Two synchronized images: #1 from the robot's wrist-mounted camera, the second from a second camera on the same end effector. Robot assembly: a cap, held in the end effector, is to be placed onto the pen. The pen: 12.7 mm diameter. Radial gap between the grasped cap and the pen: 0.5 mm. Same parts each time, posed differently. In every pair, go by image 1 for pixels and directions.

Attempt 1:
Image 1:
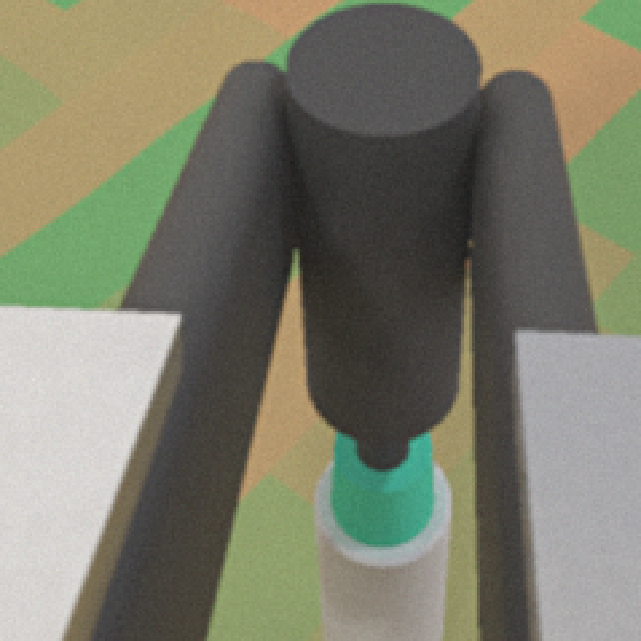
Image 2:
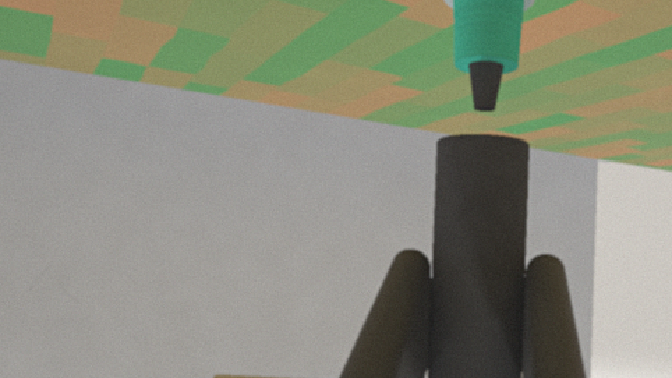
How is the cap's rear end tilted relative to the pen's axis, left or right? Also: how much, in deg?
0°

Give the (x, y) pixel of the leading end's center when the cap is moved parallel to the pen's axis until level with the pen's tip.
[382, 409]

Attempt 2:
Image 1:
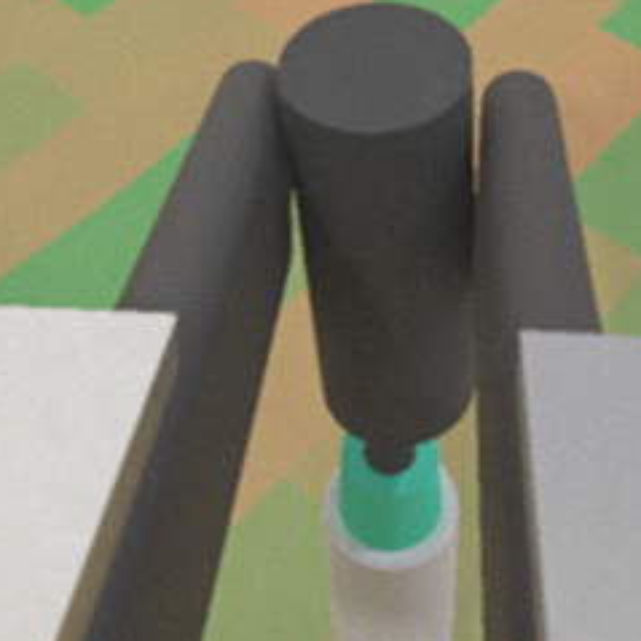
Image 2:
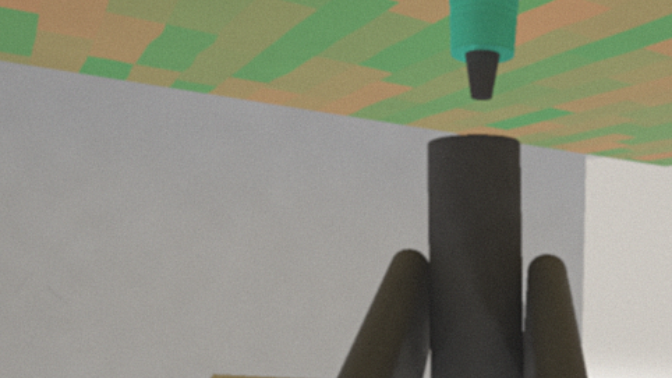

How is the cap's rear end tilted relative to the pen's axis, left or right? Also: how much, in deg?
left, 2°

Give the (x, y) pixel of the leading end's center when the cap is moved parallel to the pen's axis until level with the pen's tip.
[398, 423]
